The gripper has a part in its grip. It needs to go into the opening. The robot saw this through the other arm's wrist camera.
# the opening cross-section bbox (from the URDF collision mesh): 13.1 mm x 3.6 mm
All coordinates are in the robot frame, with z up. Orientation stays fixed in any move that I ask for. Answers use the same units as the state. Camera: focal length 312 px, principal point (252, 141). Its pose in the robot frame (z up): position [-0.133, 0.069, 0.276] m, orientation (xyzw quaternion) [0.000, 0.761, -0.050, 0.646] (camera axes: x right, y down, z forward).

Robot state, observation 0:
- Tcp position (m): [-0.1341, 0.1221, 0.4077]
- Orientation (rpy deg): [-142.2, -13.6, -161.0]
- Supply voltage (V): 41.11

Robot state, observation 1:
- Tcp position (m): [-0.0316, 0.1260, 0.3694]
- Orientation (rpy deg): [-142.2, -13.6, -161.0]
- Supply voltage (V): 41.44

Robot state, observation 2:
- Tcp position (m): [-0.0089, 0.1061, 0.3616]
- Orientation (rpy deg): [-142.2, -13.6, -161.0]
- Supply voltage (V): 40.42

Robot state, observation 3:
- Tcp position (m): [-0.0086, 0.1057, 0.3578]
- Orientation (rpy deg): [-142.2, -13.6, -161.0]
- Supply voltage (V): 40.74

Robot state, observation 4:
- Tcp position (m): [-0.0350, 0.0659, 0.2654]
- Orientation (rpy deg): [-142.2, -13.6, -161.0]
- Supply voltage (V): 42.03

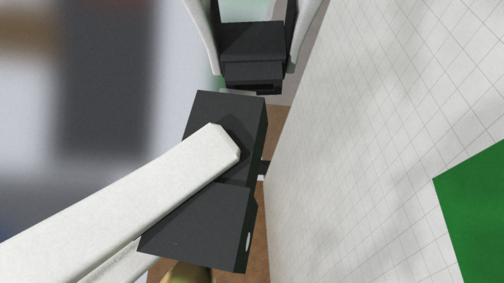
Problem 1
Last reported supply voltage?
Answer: 42.03 V

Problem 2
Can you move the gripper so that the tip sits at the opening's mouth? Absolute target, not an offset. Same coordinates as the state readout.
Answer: [-0.0356, 0.0640, 0.2603]

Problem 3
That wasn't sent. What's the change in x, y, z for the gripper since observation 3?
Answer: [-0.0264, -0.0398, -0.0924]
